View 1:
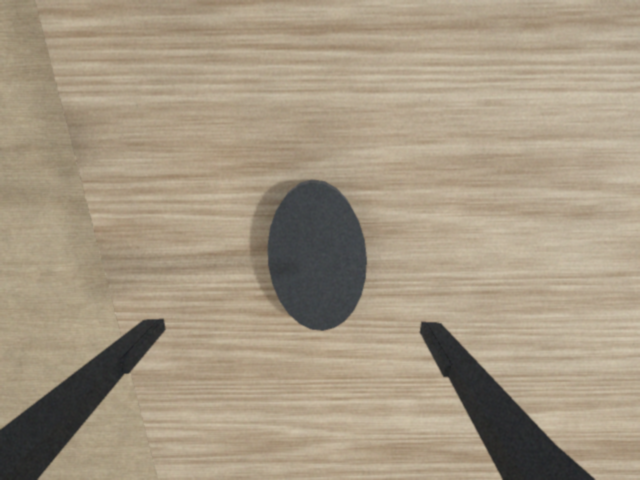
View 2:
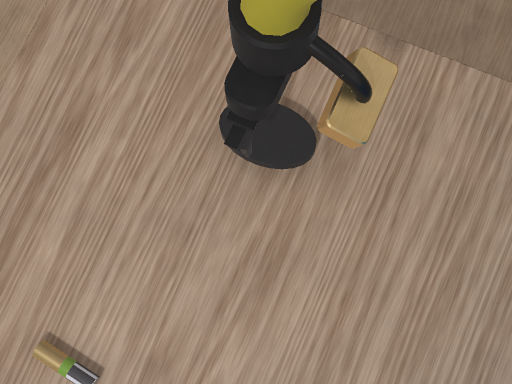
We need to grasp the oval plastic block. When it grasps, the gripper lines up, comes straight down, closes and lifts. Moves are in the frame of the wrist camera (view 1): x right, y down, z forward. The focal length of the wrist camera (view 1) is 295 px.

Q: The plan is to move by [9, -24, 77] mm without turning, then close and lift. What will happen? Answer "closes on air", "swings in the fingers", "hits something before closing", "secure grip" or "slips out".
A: secure grip
